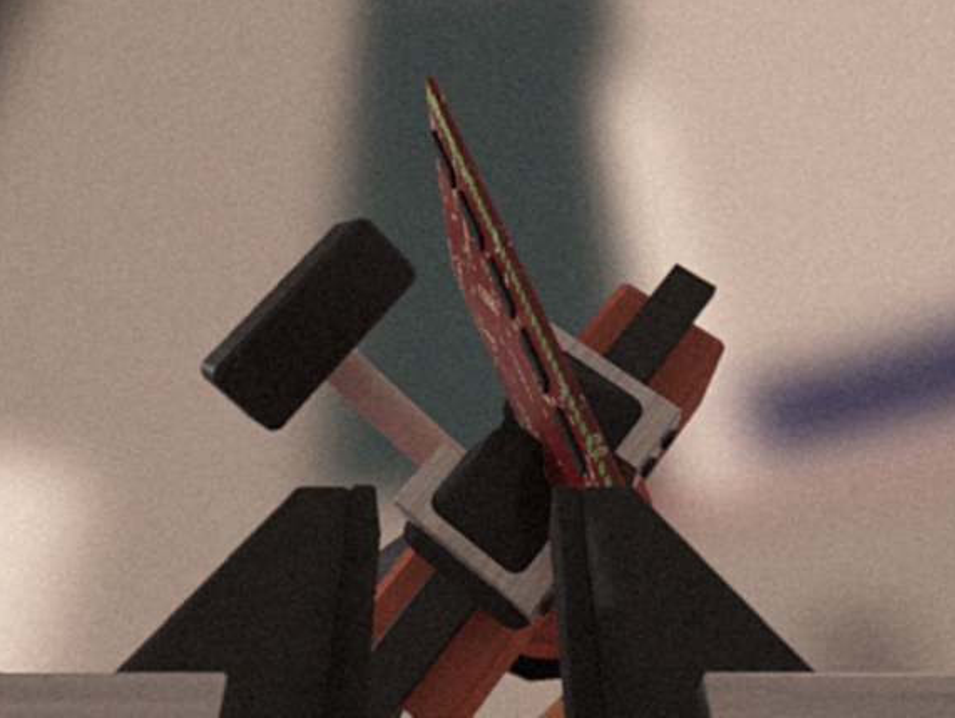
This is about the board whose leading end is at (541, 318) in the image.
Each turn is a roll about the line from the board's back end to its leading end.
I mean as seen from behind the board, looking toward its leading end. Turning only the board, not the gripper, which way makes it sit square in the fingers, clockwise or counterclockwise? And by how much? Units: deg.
Clockwise, 30°
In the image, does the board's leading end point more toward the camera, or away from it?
Toward
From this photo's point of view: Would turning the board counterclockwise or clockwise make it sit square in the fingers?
Counterclockwise
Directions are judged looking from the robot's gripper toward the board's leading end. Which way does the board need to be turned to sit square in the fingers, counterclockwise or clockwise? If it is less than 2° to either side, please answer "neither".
Clockwise
